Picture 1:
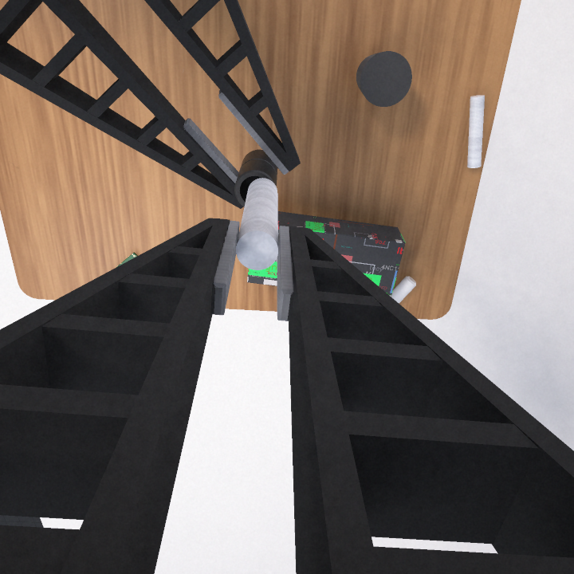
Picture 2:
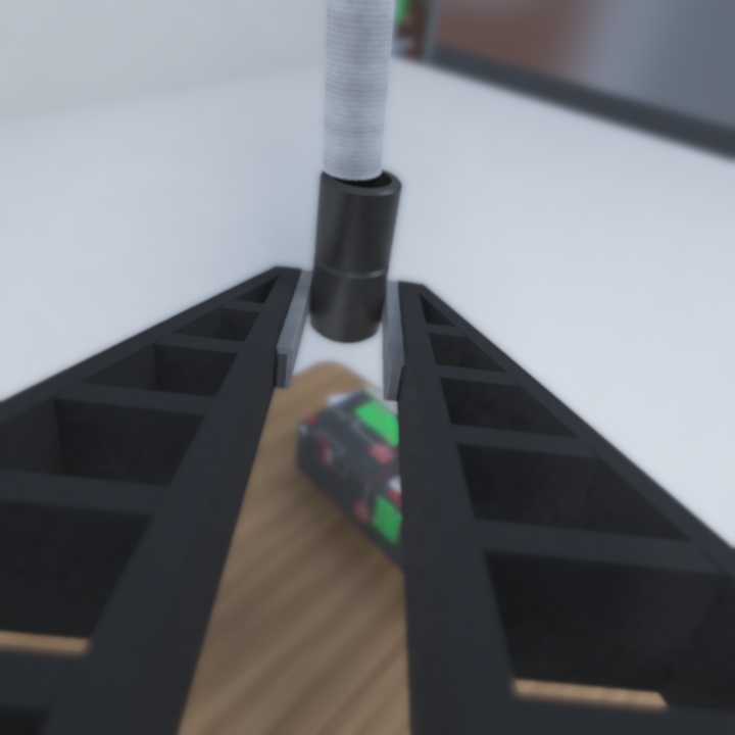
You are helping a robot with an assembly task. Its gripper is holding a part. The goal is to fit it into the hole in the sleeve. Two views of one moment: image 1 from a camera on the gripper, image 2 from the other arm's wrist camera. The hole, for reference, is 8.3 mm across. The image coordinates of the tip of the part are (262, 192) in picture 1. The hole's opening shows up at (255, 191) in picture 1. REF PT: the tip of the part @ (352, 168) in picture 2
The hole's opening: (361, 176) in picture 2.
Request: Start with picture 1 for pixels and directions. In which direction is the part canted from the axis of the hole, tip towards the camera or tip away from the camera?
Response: away
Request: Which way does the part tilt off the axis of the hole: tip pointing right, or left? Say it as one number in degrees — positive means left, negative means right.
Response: 1
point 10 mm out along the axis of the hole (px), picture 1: (252, 203)
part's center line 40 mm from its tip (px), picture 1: (257, 247)
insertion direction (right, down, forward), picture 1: [0.00, -0.49, 0.87]
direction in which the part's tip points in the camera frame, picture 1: [-0.02, -0.44, 0.90]
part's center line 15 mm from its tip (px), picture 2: (358, 45)
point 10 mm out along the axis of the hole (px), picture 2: (370, 97)
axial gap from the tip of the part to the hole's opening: 0.4 mm
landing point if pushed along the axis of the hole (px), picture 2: (351, 171)
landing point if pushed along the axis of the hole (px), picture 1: (262, 192)
